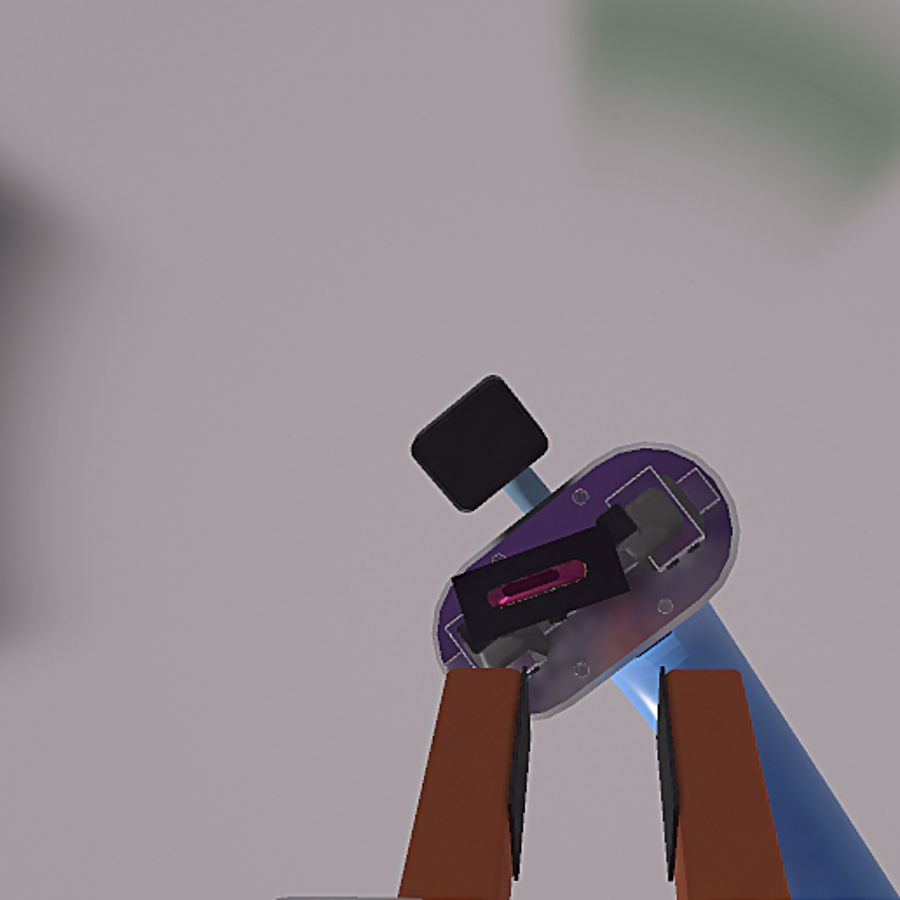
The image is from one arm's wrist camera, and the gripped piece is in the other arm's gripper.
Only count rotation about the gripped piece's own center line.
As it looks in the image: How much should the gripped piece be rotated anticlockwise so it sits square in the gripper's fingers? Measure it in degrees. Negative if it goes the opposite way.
18.6
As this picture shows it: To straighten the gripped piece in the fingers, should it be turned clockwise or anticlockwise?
anticlockwise
